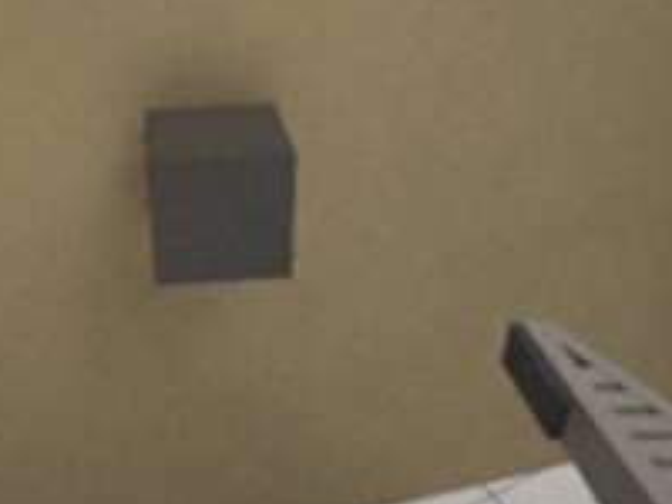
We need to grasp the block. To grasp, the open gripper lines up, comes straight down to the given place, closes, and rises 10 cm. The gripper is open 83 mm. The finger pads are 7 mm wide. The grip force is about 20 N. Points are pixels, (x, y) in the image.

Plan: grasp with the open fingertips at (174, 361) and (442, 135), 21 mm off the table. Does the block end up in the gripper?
No.
